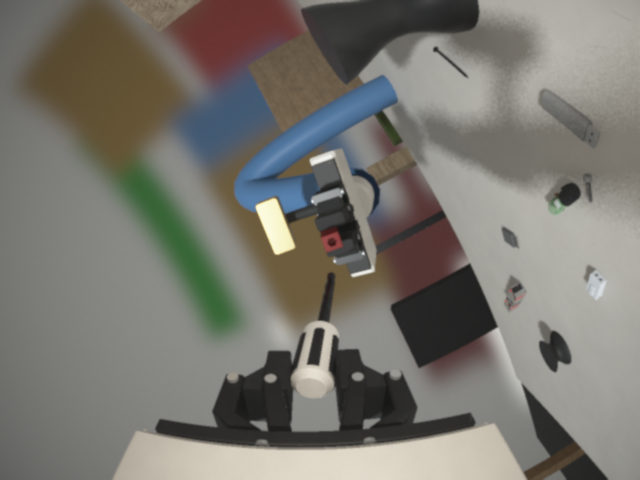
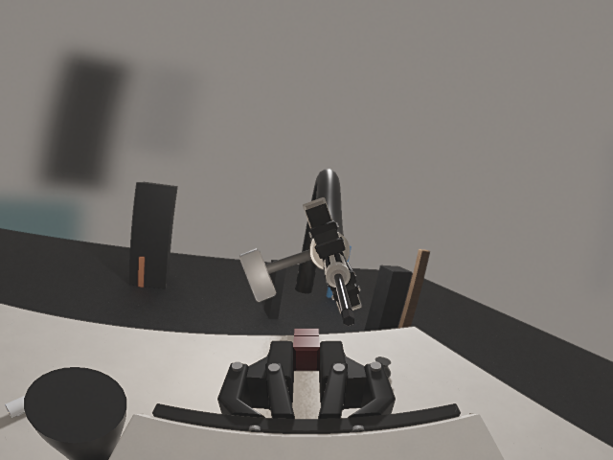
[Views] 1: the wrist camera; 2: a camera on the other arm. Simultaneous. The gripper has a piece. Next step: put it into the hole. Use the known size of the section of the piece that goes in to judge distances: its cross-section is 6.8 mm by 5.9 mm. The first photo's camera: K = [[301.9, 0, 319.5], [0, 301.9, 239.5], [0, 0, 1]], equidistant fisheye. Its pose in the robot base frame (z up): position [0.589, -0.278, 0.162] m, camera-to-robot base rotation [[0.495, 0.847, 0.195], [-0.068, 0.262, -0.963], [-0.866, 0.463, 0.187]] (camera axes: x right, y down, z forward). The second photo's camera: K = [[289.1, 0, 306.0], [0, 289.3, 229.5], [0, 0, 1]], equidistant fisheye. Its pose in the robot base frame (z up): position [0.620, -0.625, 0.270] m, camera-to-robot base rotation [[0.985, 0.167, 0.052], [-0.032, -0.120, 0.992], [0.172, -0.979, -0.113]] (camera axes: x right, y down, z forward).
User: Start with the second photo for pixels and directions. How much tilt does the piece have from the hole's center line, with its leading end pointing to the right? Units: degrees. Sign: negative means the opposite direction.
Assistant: -3
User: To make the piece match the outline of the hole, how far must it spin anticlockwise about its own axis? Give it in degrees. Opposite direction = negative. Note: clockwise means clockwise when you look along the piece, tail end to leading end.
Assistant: -1
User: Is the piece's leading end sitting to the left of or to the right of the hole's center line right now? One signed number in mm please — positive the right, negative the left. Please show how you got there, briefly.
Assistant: Leading end at (349, 321), hole at (306, 339)
Gap along the axis ≈ 4.1 mm
Pushed straight in, it lands at (350, 324)
Its miss has a component of 46.0 px to the right
Scale that way ≈ 1.91 px/mm
Offset = 46.0 / 1.91 = 24.1 mm
So: 24.1
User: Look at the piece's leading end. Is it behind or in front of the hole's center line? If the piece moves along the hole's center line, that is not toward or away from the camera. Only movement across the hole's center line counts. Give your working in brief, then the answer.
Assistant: The second photo: leading end at (349, 321), hole at (306, 339)
The first photo: leading end at (331, 275), hole at (332, 242)
Let g be the gap along the axis, d the offset away from the second photo's camera, and s the offset to the right in the second photo
s ≈ 24.1 mm
In the second photo it looks 9.6 mm out along the axis: 0.41 g - 0.9 d + 0.17 s = 9.6
In the first photo it looks -5.6 mm across the axis (right is positive): 1.0 d - 0.06 s = -5.6
Solving: g = 4.3 mm, d = -4.2 mm
So: In front
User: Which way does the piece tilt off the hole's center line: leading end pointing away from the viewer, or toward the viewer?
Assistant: Away
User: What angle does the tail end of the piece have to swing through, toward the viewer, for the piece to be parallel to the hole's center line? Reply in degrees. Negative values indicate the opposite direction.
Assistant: -8
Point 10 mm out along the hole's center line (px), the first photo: (332, 246)
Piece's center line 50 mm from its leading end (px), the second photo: (340, 287)
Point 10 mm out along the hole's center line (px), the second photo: (306, 332)
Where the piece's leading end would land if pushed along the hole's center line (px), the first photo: (331, 273)
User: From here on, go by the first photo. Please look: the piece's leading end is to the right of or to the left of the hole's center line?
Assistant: Left
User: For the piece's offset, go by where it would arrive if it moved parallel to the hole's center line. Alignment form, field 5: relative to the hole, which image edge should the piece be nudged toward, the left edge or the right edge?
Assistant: Right edge
